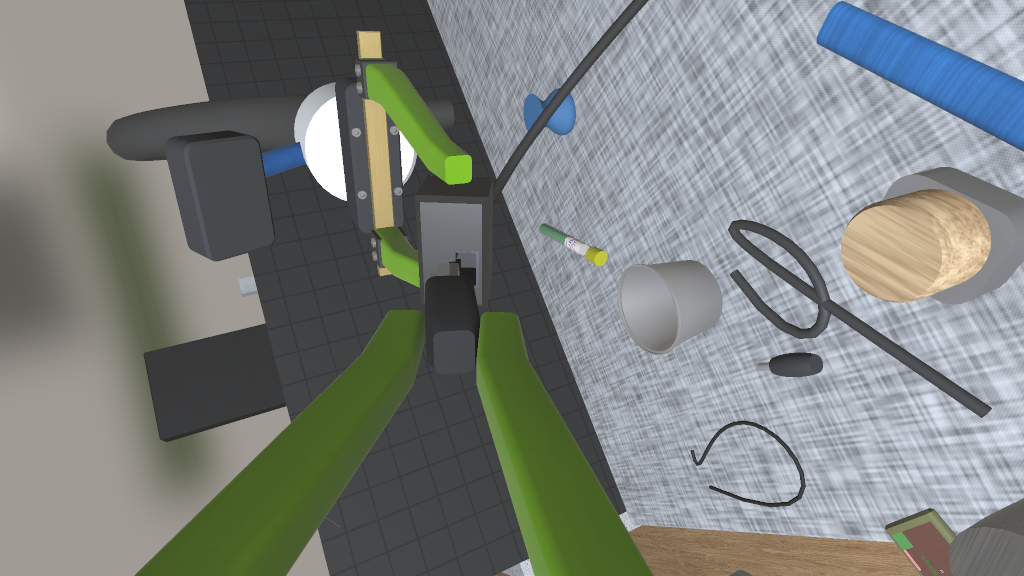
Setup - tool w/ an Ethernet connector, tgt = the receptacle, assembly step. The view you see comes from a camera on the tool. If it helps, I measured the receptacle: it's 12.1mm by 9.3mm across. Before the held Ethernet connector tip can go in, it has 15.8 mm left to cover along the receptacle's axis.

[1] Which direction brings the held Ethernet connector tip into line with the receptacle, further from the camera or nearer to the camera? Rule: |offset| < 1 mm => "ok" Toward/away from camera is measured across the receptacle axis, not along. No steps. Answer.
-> further

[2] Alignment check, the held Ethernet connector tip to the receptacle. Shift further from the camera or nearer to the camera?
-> further

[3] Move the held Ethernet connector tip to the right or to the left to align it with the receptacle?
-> right

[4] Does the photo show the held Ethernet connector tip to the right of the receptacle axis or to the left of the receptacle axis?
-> left

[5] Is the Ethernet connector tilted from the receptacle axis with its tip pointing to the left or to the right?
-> left

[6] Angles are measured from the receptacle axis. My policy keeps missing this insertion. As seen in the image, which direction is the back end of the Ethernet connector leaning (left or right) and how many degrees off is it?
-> Right, 9.6 degrees

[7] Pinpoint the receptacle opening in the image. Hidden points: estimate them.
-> (465, 269)

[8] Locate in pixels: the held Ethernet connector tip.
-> (447, 279)

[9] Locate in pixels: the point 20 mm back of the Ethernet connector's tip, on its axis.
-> (450, 309)

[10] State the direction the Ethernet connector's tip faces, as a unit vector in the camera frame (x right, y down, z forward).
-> [-0.14, -0.44, 0.89]

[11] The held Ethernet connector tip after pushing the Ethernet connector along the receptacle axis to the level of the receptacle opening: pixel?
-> (454, 260)

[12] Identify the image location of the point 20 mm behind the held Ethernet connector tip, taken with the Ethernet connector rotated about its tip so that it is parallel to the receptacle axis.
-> (438, 309)
